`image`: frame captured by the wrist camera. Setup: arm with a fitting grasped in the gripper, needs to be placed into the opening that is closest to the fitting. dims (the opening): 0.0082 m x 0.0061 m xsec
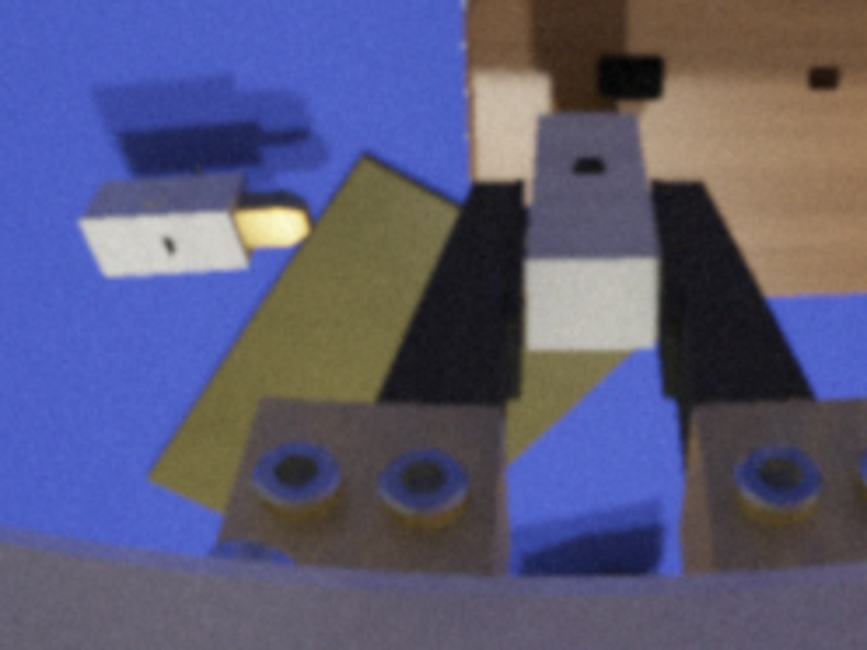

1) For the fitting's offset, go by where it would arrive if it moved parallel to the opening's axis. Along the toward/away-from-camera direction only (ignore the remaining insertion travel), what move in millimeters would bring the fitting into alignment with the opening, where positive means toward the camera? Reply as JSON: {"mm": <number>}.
{"mm": 3.3}
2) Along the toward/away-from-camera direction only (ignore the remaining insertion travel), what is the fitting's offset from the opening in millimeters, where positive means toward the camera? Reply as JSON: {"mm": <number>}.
{"mm": -3.3}
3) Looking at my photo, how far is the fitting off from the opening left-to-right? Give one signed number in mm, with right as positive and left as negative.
-5.7 mm
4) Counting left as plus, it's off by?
5.7 mm
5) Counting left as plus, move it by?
-5.7 mm
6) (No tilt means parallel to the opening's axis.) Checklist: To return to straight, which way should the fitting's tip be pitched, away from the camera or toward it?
The tip should be pitched 5° away from the camera.
